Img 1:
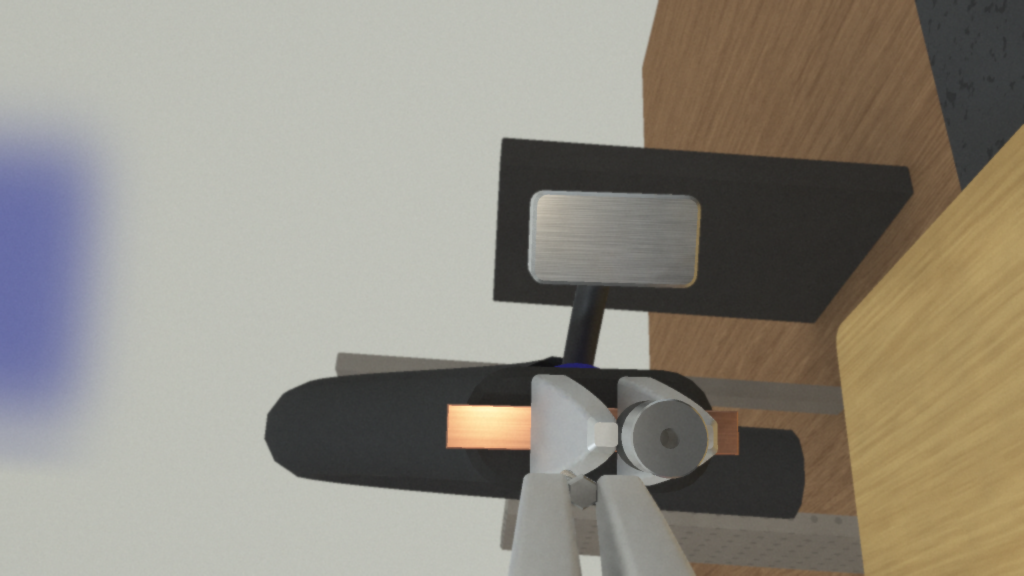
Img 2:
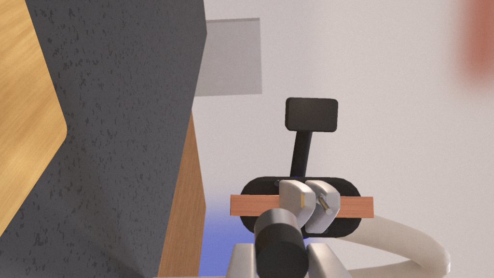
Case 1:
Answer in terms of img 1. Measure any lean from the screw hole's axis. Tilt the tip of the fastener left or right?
Right
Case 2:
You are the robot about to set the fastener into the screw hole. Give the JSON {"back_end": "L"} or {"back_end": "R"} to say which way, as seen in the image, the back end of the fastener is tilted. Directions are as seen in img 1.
{"back_end": "R"}
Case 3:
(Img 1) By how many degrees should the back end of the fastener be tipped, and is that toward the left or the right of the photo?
2°, toward the left.
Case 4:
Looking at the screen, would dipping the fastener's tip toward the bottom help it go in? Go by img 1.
Yes
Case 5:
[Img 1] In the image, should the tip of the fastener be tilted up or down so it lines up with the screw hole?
down
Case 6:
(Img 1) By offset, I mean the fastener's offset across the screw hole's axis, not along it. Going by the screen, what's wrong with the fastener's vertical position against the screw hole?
It's low
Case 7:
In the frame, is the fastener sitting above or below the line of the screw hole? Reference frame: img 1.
Below
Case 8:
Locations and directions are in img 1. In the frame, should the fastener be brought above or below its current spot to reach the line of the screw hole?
Above
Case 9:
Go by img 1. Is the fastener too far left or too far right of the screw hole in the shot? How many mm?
Left, 24.9 mm
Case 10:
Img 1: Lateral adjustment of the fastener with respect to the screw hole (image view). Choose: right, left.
Right
